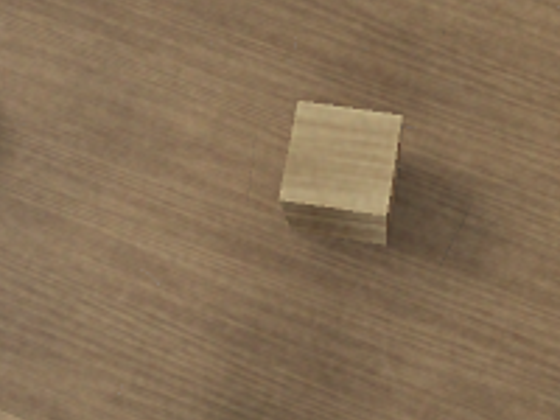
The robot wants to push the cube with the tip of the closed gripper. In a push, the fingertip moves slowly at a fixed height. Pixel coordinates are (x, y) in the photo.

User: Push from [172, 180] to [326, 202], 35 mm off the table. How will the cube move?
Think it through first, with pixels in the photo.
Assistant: In the photo, it goes mostly right.
The center of mass is at [344, 176]. Projected to the push's height, it's at [342, 161].
The push's line passes below the center of mass.
Pushing right, below the center of mass, turns it counterclockwise.
Answer: It slides, and turns counterclockwise by about 35° (seen from above).
